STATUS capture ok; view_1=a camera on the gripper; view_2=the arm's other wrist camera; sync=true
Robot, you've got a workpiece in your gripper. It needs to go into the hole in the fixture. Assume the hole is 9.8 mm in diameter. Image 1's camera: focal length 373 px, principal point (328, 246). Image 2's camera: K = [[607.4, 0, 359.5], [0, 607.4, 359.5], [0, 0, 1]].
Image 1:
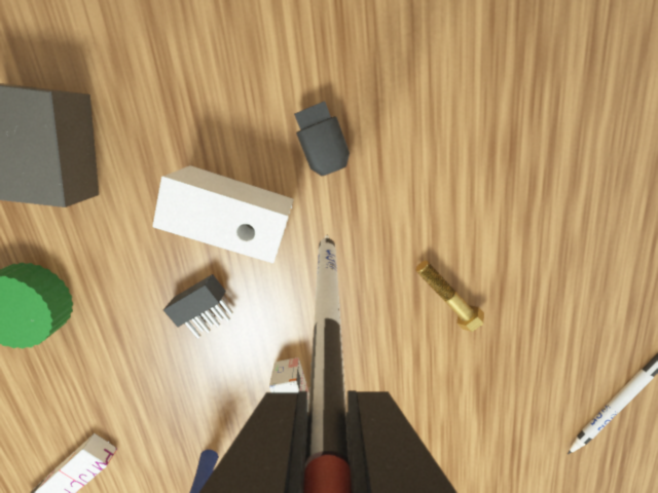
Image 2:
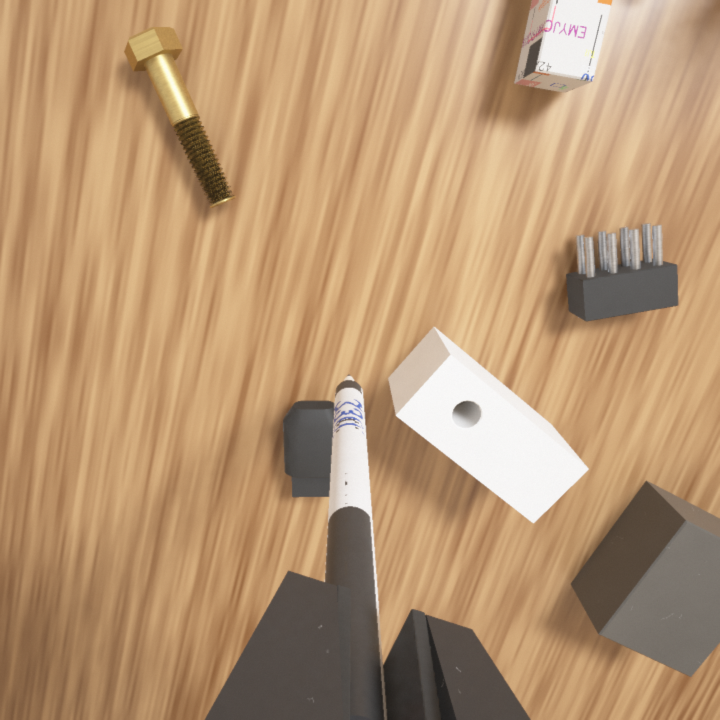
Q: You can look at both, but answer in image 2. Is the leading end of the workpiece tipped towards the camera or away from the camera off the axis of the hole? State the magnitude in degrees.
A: 0 deg

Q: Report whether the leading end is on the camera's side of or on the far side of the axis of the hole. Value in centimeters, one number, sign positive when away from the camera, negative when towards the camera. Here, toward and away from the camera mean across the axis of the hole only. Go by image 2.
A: -2.6

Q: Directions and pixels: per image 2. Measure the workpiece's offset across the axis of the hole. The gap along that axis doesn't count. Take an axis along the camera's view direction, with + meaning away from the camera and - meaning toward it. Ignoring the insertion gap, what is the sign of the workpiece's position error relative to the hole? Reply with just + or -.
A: -
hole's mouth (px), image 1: (245, 232)
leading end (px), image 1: (327, 235)
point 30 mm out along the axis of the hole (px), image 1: (231, 253)
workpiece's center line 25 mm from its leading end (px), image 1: (327, 252)
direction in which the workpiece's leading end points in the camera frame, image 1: [-0.01, -0.34, 0.94]
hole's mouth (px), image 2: (466, 414)
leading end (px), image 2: (348, 375)
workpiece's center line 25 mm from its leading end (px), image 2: (349, 403)
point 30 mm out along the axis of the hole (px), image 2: (486, 454)
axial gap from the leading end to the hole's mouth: 0.4 cm
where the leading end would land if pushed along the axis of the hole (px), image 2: (348, 371)
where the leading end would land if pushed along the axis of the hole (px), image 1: (327, 232)
